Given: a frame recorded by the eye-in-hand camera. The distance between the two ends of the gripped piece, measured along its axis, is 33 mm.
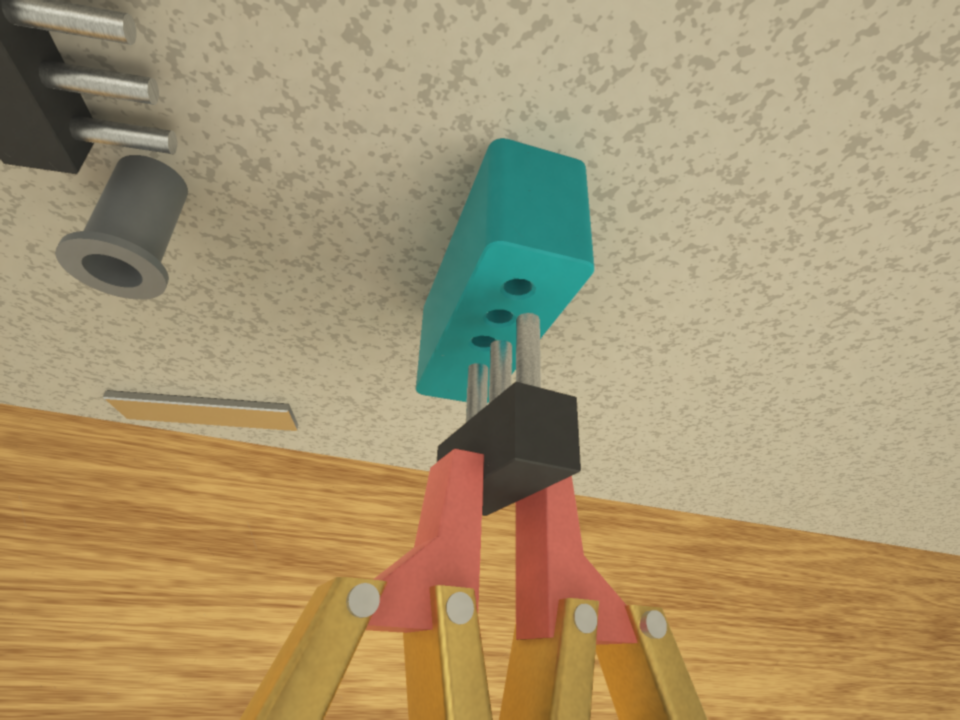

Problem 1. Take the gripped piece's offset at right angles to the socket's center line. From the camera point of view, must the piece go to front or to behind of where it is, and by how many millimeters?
To behind, 0.9 mm

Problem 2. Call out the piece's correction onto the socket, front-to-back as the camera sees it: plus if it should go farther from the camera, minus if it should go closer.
+0.9 mm

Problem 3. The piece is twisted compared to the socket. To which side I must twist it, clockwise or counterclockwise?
Counterclockwise
